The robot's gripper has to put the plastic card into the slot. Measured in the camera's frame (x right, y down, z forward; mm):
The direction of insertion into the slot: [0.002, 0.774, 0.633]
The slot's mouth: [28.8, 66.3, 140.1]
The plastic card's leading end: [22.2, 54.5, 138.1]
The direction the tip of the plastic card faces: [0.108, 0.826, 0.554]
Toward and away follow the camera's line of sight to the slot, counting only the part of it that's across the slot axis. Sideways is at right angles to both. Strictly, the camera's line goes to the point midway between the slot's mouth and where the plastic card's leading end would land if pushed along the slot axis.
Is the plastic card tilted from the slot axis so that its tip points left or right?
right
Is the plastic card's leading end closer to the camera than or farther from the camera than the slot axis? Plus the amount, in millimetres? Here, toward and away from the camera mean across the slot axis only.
3 mm farther
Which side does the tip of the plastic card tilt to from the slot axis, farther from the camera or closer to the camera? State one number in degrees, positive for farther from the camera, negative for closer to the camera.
-3
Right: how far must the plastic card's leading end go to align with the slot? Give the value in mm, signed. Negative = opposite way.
8
